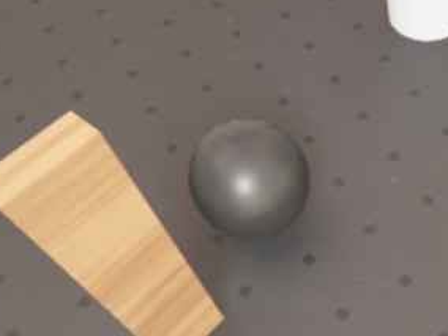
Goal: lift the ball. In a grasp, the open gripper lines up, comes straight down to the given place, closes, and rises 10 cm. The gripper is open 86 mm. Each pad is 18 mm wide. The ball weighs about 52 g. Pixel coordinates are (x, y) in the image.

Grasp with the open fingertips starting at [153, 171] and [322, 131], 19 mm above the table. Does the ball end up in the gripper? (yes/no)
no
